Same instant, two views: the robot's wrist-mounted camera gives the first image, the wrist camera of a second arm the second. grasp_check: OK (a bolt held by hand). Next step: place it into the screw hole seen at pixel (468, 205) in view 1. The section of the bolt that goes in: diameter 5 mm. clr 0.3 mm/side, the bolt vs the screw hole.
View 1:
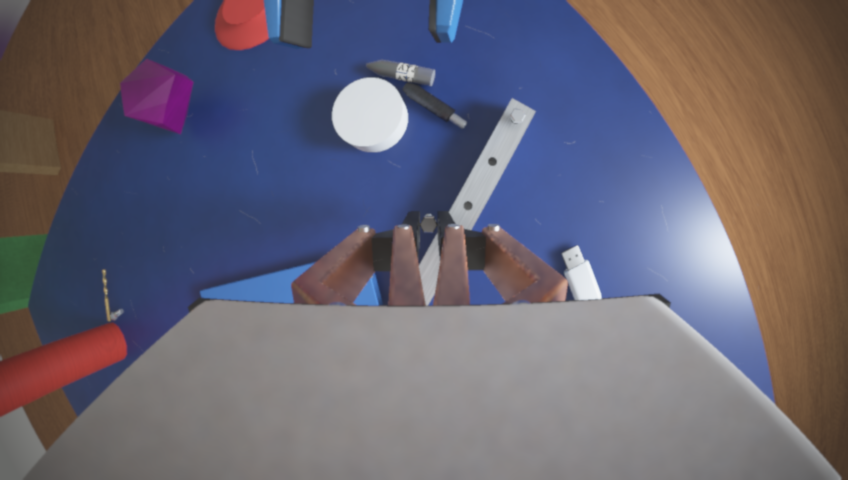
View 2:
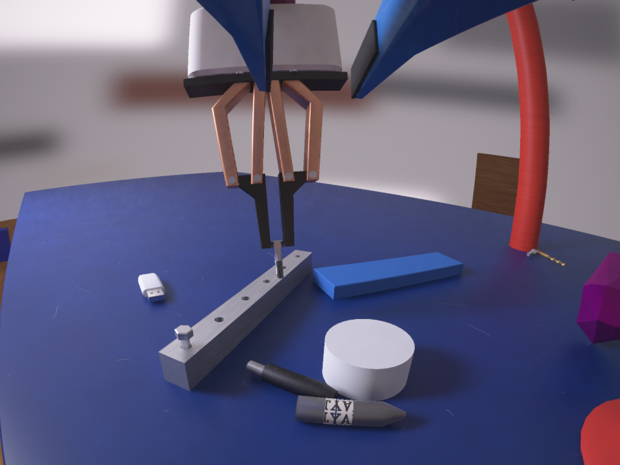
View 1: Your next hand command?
Tilt the bolt's back end 5° to the left and 8° toward the top of the picture, pivoting on its bottom. Shift the bolt 22 mm to the right and 7 mm toward the top of the picture. Then guide it straight in.
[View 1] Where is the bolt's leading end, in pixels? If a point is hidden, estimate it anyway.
(428, 218)
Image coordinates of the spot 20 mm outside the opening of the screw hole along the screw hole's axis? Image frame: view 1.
(469, 204)
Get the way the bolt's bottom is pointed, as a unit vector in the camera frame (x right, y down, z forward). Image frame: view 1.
[0.01, -0.20, 0.98]
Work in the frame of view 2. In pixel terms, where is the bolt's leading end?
(280, 277)
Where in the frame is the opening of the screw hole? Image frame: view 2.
(245, 298)
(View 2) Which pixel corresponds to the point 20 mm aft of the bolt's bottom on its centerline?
(277, 247)
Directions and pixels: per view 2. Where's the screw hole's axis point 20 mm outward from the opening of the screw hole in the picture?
(244, 268)
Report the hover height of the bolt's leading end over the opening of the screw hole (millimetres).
11 mm
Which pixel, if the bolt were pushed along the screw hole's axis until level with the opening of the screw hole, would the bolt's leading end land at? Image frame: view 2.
(280, 292)
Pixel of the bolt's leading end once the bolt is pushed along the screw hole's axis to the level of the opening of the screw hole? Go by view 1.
(430, 218)
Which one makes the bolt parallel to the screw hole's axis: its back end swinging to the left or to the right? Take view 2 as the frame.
Right
